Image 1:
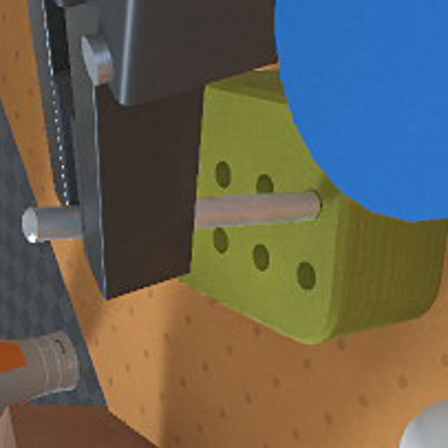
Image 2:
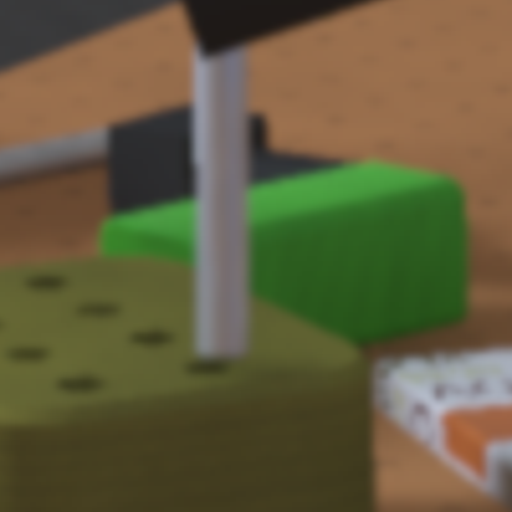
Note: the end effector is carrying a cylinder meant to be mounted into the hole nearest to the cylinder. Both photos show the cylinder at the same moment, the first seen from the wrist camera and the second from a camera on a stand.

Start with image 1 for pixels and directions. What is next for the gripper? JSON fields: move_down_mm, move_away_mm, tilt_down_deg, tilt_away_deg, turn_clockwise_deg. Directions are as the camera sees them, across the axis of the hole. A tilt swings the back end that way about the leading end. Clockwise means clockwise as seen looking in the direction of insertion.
{"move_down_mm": -0.3, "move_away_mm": 2.0, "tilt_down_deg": 4, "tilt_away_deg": -2, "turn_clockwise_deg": 0}
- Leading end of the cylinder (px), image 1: [313, 205]
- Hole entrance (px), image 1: [311, 203]
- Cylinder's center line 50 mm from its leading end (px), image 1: [44, 223]
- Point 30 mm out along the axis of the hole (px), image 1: [167, 227]
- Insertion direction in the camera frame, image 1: [0.85, -0.22, 0.49]
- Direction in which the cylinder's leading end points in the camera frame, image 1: [0.87, -0.14, 0.46]
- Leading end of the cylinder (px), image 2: [222, 358]
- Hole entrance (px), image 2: [210, 367]
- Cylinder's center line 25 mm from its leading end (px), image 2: [222, 96]
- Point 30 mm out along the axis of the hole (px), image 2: [201, 58]
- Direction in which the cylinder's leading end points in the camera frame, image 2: [0.02, 0.99, 0.11]
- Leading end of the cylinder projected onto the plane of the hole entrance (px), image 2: [223, 371]
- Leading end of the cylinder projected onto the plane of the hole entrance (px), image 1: [319, 204]
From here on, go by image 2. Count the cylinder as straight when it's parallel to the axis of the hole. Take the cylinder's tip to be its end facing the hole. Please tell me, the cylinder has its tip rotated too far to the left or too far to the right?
Too far to the left.
